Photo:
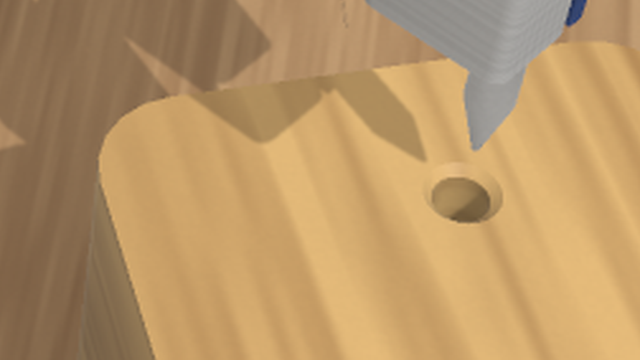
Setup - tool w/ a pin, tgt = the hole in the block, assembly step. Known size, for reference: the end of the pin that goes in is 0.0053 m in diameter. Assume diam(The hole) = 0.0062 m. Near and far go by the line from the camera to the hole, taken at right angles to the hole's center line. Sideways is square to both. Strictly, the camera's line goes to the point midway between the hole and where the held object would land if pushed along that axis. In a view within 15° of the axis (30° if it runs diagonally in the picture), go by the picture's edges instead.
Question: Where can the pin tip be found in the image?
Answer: (475, 148)
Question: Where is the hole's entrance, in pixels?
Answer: (462, 192)
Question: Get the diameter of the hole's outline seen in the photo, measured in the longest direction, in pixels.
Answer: 60
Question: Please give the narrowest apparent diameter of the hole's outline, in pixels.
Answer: 44
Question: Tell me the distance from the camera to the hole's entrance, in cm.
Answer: 27.6 cm
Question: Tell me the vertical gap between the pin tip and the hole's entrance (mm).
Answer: 8.8
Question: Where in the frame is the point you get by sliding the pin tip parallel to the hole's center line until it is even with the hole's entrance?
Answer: (460, 202)
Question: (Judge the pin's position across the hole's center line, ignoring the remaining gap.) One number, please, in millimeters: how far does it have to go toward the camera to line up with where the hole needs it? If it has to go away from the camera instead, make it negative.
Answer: -1.3 mm
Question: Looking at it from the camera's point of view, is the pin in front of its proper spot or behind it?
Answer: front
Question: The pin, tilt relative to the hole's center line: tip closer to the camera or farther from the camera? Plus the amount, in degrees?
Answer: 0°
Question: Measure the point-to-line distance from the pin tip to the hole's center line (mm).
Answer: 1.3
